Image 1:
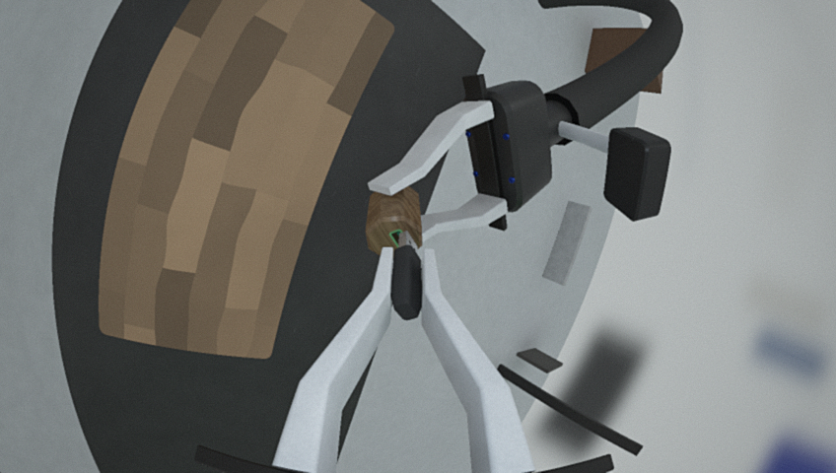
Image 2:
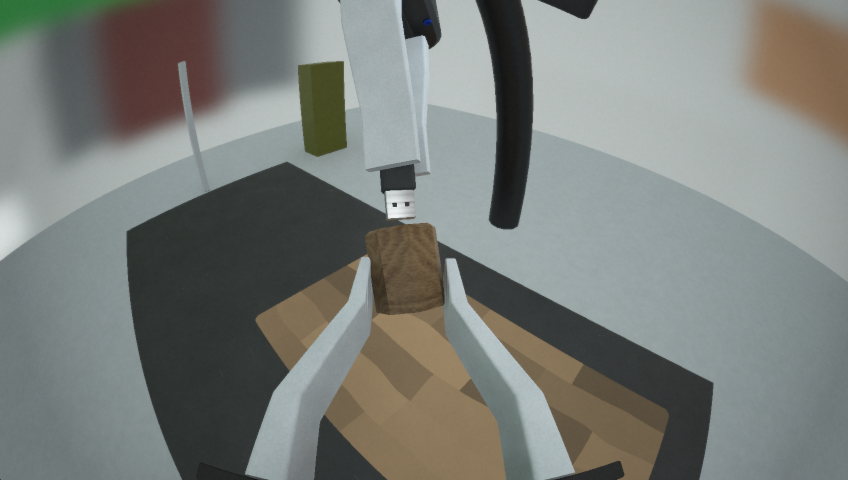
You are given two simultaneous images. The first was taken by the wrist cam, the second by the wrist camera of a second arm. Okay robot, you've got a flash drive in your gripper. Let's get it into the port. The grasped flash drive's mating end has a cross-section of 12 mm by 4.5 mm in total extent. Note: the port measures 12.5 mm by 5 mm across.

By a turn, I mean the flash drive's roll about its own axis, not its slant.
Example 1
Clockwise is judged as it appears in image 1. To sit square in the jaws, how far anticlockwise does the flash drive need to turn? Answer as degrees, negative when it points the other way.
-28
